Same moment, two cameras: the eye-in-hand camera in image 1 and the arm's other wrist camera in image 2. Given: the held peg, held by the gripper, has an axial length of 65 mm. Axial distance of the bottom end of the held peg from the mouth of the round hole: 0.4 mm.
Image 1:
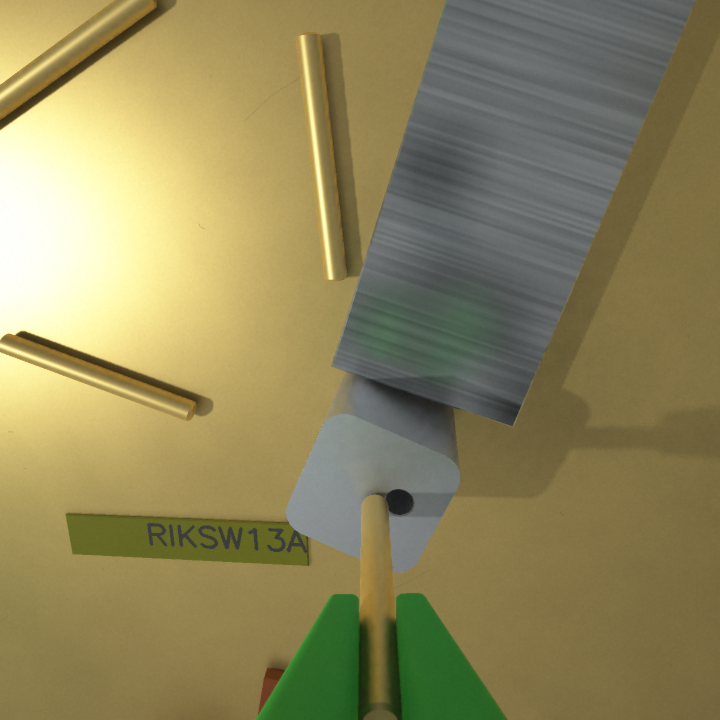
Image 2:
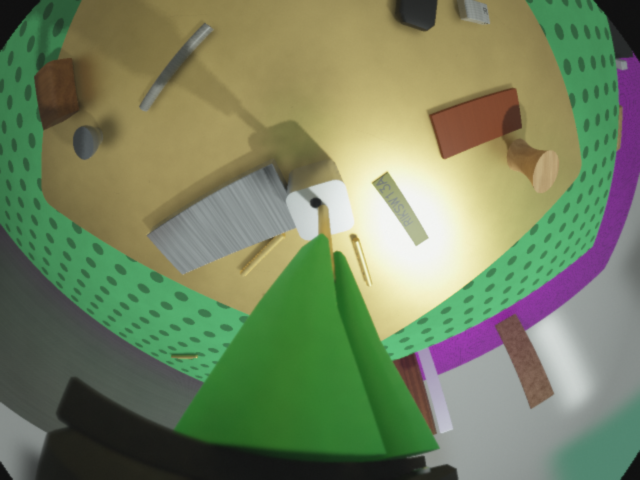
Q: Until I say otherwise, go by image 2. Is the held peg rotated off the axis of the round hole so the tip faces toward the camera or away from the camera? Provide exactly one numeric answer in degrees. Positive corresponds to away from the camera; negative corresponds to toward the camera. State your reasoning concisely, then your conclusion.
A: If it were straight, the held peg would be seen about 30° from end-on
It's seen about 25° from end-on
Its back end leans 30 - 25 = 5° toward the camera, so its tip points away from the camera
Final answer: 5
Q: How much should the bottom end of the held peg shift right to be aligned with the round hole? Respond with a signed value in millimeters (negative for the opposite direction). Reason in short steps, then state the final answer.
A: Tip at [323, 209], round hole at [315, 203]
Gap along the axis ≈ 0.4 mm
Pushed straight in, it lands at [323, 209]
Its miss has a component of 6.3 px right
Scale that way ≈ 1.66 px/mm
Offset = 6.3 / 1.66 = 3.8 mm
Final answer: -3.8
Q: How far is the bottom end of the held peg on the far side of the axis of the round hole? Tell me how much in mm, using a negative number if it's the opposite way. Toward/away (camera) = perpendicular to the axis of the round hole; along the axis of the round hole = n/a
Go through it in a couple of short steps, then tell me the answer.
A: Image 2: tip at [323, 209], round hole at [315, 203]
Image 1: tip at [374, 505], round hole at [398, 503]
Let g be the gap along the axis, d the offset away from image 2's camera, and s the offset to the right in image 2
s ≈ 3.8 mm
In image 2 it looks 4.3 mm out along the axis: 0.47 g + 0.88 d - 0.03 s = 4.3
In image 1 it looks 1.2 mm out along the axis: 0.5 g - 0.4 d + 0.77 s = 1.2
Solving: g = 0.4 mm, d = 4.8 mm
Final answer: 4.8
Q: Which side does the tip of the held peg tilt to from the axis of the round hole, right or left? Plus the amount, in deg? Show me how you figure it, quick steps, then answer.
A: Tip at [323, 209]
20 mm back along its center line: [324, 225]
If it were straight, that would be at [326, 227]
The difference has a component of 2.0 px left
At about 1.87 px/mm, that's 2.0 / 1.87 = 1.1 mm
Its back end leans asin(1.1 / 20) = 3° that way, so its tip points right
Final answer: Right, 3°
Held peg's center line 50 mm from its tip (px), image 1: [378, 652]
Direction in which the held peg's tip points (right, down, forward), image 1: [0.02, -0.28, 0.96]
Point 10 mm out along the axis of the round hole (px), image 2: [316, 211]
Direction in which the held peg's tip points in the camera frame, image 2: [0.00, -0.60, 0.80]
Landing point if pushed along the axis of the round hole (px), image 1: [374, 504]
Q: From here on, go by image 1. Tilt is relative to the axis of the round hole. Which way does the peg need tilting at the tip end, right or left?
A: Right
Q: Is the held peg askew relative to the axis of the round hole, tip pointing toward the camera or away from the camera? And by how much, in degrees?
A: Away, 1°
